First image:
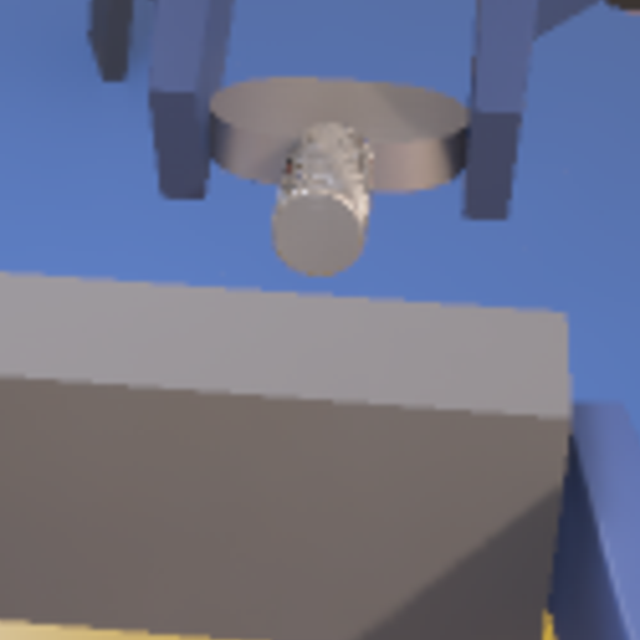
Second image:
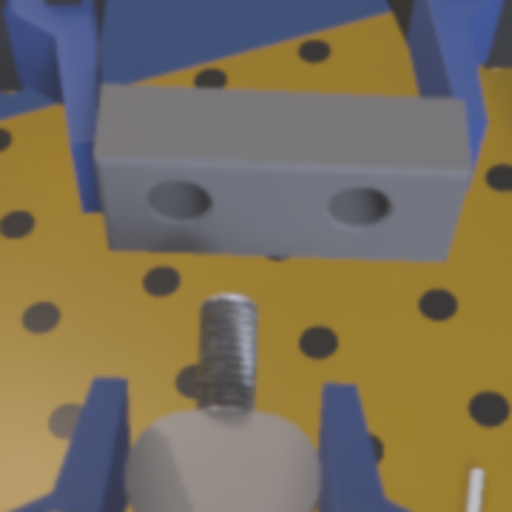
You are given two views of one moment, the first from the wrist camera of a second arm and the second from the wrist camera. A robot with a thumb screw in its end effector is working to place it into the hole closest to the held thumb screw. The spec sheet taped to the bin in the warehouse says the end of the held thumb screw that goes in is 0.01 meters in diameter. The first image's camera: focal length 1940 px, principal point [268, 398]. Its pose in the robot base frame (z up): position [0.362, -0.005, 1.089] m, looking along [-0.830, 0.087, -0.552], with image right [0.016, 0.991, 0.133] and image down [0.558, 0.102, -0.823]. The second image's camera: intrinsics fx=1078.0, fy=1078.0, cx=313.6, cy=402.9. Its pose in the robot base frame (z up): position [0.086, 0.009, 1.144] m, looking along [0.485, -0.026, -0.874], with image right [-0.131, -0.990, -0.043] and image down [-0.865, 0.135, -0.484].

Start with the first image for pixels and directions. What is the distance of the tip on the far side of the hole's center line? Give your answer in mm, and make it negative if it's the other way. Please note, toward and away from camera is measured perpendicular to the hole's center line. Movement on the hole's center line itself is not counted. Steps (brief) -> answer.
The first image: tip at [317, 234], hole at [398, 395]
The second image: tip at [229, 307], hole at [179, 203]
Let g be the gap along the axis, d the offset away from the first image's camera, and s the offset to the right in the first image
s ≈ -9.8 mm
In the first image it looks 15.6 mm out along the axis: 0.55 g - 0.84 d - 0.04 s = 15.6
In the second image it looks 16.3 mm out along the axis: 0.77 g + 0.63 d + 0.09 s = 16.3
Solving: g = 24.2 mm, d = -2.3 mm
=> -2.3
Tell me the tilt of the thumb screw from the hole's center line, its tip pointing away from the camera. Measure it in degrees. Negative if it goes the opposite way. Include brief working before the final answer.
Tip at [317, 234]
30 mm back along its center line: [337, 135]
If it were straight, that would be at [338, 110]
The difference has a component of 24.3 px further from the camera
At about 7.93 px/mm, that's 24.3 / 7.93 = 3.1 mm
Its tail end leans asin(3.1 / 30) = 6° that way, so its tip points nearer to the camera
=> -6
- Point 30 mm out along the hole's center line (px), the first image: [412, 239]
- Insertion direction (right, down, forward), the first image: [-0.10, 0.55, -0.83]
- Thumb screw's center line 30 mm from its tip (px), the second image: [223, 476]
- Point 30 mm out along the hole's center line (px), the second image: [170, 344]
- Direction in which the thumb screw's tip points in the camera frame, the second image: [0.00, -0.92, 0.40]
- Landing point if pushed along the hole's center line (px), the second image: [232, 194]
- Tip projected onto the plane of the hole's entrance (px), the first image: [295, 360]
